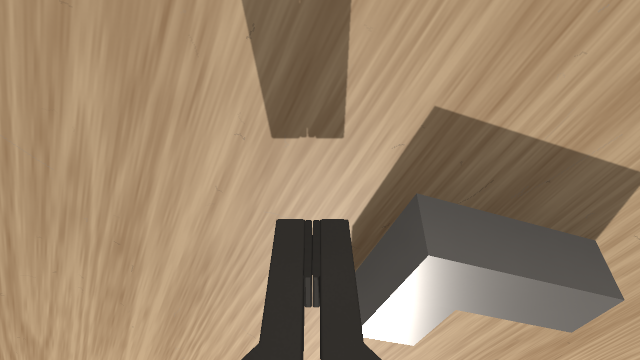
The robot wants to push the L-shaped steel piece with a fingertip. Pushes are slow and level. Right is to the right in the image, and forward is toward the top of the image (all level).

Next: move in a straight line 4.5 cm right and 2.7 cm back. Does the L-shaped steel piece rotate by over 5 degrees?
No.

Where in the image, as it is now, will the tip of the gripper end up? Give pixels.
(444, 282)

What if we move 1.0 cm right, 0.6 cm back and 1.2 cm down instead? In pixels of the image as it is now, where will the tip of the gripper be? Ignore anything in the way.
(342, 218)

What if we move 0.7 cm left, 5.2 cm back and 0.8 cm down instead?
(296, 300)

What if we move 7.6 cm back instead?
(314, 346)

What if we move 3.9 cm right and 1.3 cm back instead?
(433, 260)
